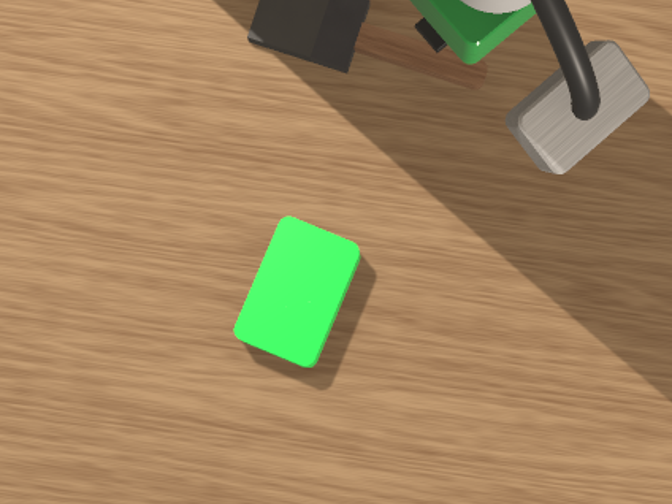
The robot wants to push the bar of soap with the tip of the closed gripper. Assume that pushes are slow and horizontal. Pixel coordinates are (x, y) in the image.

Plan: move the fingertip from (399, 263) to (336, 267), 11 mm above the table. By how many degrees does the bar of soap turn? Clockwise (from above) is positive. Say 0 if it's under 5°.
-15
